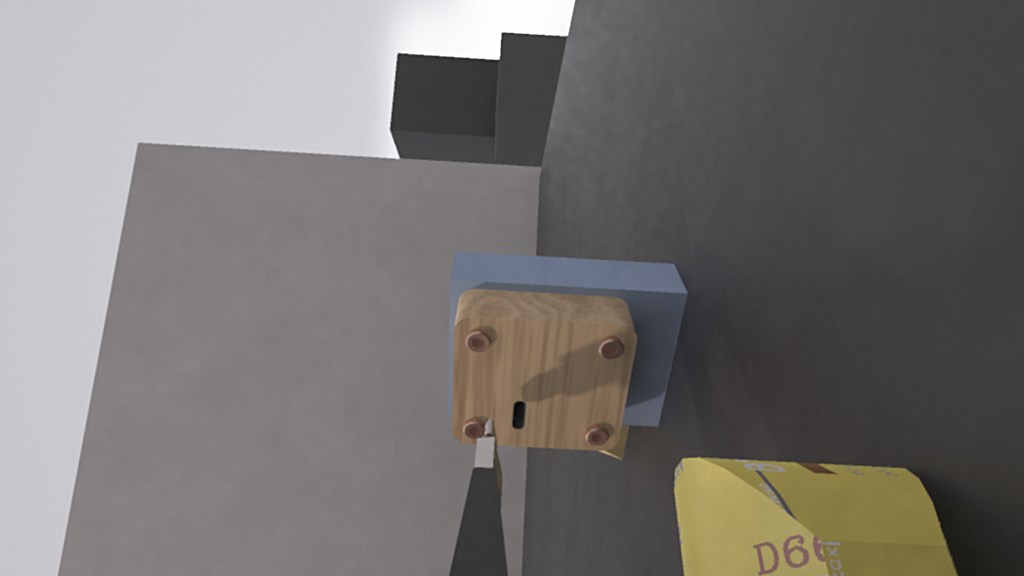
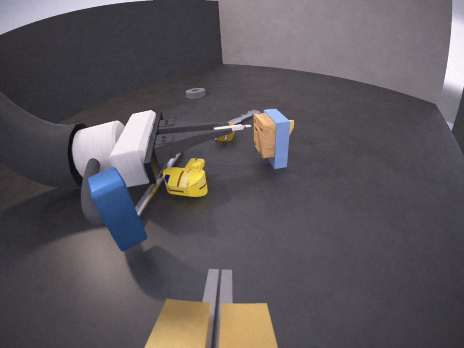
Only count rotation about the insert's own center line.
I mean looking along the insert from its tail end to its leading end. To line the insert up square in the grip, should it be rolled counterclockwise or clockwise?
clockwise
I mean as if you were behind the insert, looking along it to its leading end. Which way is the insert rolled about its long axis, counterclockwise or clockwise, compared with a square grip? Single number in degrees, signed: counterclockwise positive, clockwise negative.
12
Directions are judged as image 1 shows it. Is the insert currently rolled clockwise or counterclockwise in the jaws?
counterclockwise
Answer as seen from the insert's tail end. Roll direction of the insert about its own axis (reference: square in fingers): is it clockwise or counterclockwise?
counterclockwise
